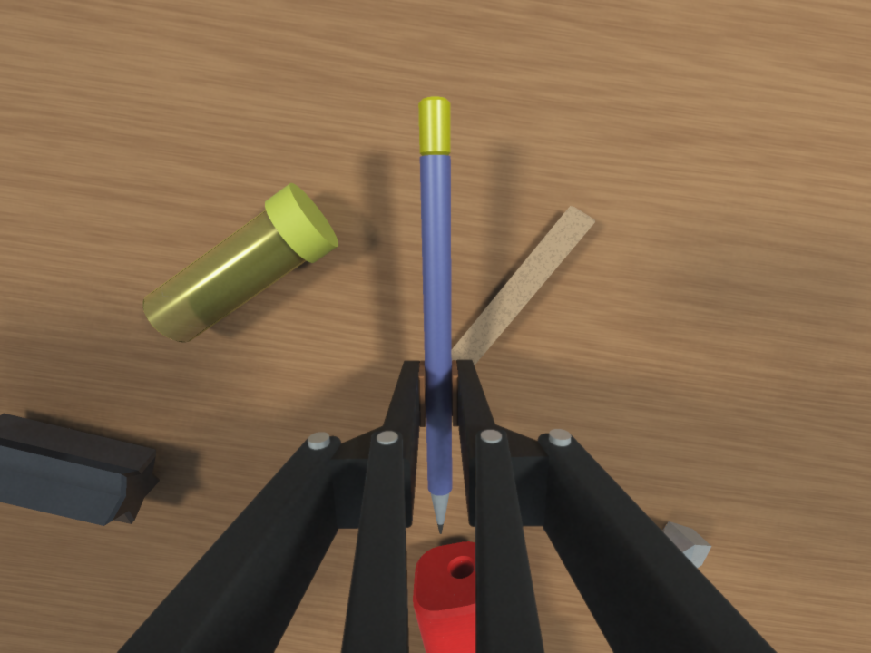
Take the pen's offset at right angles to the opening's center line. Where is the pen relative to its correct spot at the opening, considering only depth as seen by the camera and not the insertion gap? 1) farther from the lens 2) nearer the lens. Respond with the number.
2
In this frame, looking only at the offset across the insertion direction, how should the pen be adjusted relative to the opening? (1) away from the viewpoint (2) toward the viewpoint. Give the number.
1
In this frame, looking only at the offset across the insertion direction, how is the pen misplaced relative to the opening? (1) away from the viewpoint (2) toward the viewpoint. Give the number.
2
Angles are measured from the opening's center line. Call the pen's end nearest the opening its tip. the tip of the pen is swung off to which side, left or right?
left
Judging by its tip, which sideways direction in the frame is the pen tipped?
Left
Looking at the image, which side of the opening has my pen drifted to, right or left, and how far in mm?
Left, 4.9 mm
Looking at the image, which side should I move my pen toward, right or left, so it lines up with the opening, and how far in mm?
Right, 4.9 mm
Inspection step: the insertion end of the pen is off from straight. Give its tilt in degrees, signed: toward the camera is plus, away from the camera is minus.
-6.9°
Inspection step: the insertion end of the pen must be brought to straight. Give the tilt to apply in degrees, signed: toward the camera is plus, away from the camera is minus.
6.9°
